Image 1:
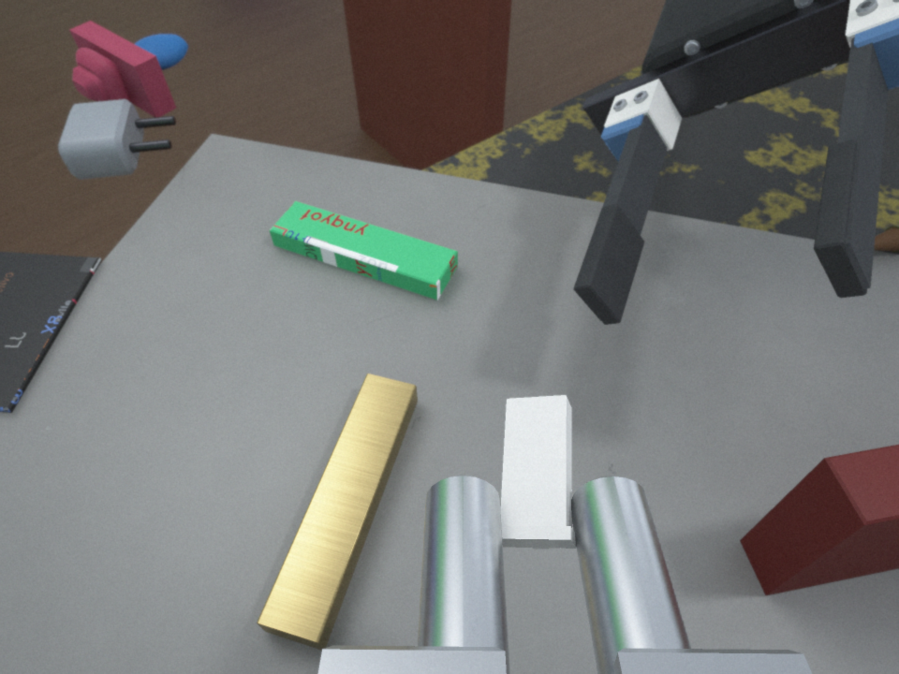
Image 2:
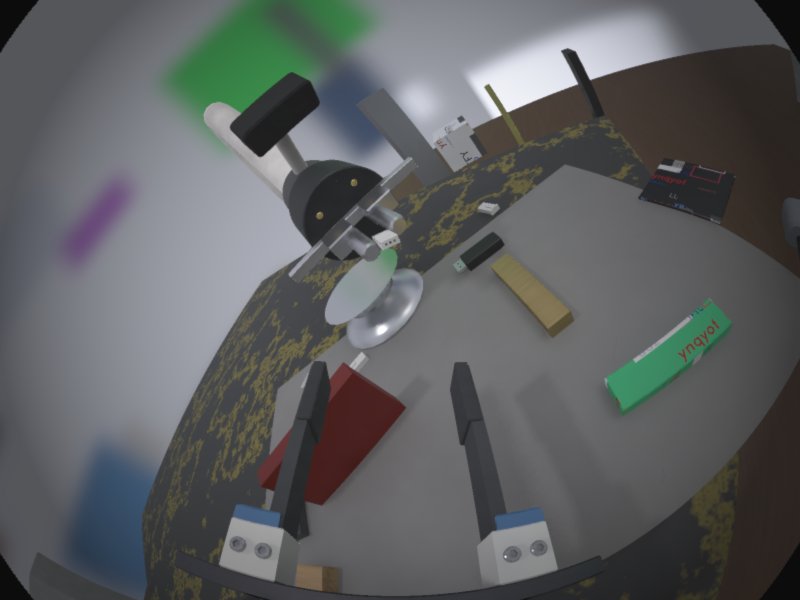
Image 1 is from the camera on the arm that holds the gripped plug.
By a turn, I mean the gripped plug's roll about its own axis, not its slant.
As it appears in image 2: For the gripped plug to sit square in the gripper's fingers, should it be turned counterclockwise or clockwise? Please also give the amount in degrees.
Counterclockwise, 19°

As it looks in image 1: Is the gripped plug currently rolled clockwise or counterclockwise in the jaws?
Counterclockwise

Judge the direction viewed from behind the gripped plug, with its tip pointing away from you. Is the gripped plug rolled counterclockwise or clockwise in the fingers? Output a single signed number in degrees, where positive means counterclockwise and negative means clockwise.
19
